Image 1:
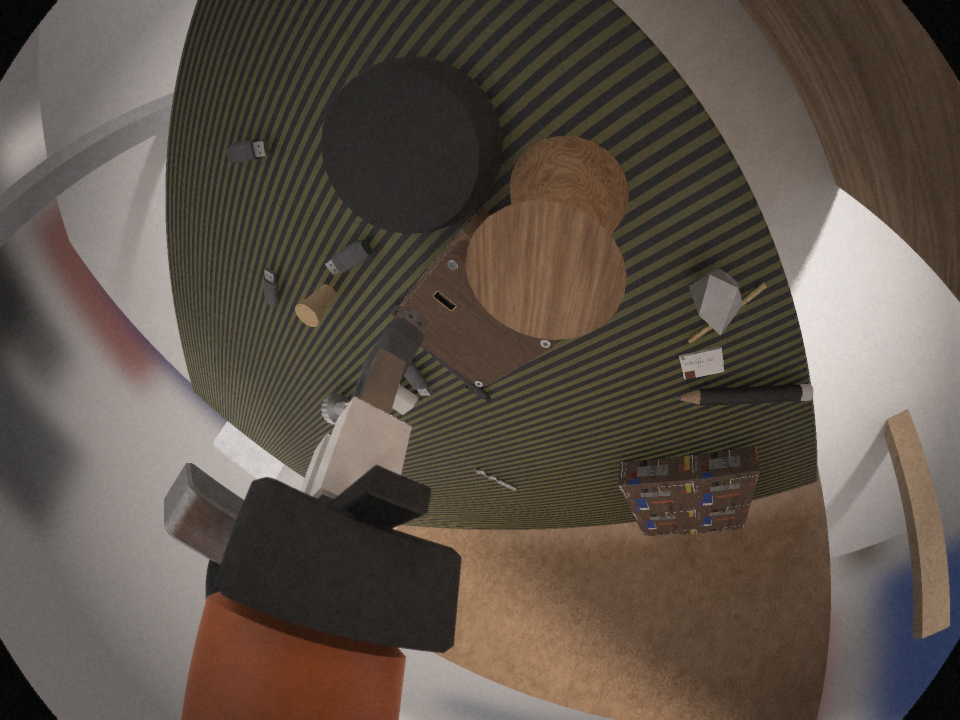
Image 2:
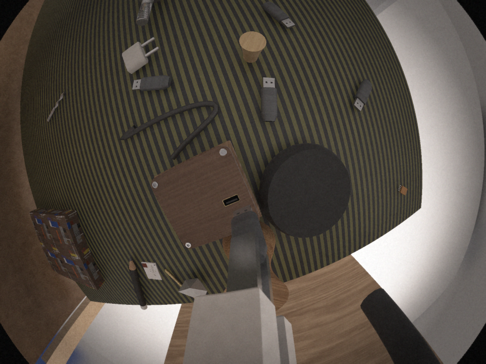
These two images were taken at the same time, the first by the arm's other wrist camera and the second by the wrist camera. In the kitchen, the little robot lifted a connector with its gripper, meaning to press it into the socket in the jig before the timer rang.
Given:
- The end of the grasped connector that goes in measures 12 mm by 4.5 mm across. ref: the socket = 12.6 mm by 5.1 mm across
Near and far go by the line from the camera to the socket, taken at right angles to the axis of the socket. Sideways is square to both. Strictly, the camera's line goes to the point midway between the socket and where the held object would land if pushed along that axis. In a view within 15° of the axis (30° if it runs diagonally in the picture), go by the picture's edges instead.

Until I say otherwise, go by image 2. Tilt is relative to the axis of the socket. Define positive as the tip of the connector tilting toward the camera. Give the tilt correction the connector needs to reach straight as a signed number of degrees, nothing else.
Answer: -7
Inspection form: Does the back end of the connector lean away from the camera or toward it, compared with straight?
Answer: The back end leans 7° away from the camera.
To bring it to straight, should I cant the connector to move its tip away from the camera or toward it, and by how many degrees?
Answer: Tip away from the camera, 7°
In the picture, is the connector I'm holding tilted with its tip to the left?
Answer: Yes
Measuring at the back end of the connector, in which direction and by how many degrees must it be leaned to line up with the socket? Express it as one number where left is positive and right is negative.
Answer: +3°
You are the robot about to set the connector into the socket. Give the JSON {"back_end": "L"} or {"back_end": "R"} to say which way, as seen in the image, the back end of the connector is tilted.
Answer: {"back_end": "R"}
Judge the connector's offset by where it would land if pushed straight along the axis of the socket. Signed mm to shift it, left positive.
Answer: 8.3 mm
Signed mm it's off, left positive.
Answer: -8.3 mm
